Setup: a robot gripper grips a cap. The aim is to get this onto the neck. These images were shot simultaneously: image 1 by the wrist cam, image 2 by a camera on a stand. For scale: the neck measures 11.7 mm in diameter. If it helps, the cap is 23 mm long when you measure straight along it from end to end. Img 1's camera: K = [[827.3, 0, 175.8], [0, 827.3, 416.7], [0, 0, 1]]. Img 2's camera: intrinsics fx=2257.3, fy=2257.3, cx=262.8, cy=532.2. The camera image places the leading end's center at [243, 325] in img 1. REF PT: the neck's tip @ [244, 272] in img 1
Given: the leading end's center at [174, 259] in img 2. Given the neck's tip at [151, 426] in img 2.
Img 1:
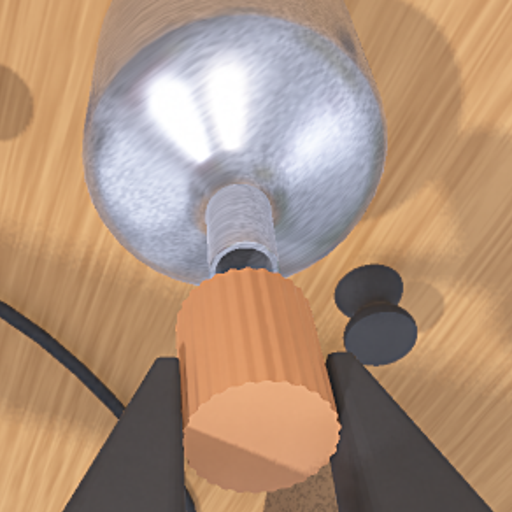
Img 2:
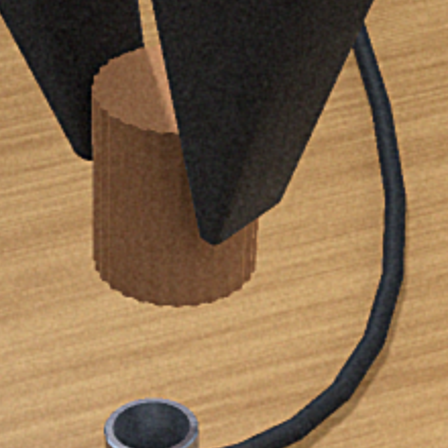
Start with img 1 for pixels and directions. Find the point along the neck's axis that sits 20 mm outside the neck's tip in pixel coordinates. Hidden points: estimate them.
[251, 352]

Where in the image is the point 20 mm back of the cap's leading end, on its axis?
[258, 422]

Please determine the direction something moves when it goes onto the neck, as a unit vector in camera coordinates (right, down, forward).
[0.00, -0.72, 0.69]

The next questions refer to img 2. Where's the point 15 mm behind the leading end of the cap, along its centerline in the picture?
[177, 150]

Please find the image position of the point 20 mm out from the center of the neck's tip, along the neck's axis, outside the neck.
[143, 294]

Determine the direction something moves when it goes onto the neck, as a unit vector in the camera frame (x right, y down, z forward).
[0.01, 0.74, 0.67]

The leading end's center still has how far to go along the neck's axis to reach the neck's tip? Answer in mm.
21.2 mm

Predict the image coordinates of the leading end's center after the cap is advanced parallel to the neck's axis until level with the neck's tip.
[181, 398]

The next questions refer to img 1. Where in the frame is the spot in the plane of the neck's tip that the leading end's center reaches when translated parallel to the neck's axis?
[236, 240]

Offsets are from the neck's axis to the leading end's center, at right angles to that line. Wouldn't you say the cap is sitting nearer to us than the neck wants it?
Yes

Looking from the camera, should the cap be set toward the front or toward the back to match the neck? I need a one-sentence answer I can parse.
It should be set toward the back.

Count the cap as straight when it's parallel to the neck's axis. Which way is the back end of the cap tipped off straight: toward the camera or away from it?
The back end is tipped toward the camera.

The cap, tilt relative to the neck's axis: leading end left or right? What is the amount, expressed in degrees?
left, 2.1°

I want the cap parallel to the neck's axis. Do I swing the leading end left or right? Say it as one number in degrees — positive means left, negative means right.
-2.1
